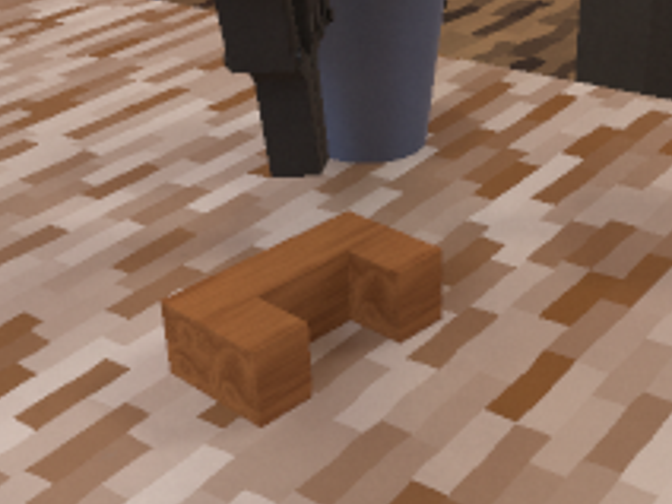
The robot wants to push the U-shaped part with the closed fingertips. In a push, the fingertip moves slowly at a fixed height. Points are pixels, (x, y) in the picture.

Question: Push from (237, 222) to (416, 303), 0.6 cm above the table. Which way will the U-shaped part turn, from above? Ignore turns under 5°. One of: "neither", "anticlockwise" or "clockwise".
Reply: clockwise

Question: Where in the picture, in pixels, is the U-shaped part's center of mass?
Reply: (300, 306)

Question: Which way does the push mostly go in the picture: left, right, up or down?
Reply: right
